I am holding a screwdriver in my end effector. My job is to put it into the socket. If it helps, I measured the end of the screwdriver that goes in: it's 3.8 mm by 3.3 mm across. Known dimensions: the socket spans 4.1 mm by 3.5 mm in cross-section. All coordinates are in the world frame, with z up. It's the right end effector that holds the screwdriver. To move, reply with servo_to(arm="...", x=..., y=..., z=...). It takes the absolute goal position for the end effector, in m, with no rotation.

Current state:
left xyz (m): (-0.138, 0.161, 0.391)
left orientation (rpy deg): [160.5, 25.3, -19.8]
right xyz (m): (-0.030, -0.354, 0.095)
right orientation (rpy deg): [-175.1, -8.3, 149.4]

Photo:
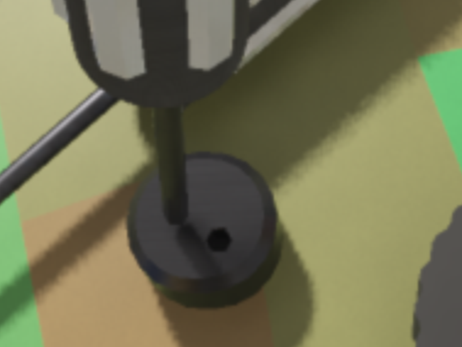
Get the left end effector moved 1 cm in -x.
servo_to(arm="left", x=-0.148, y=0.161, z=0.391)
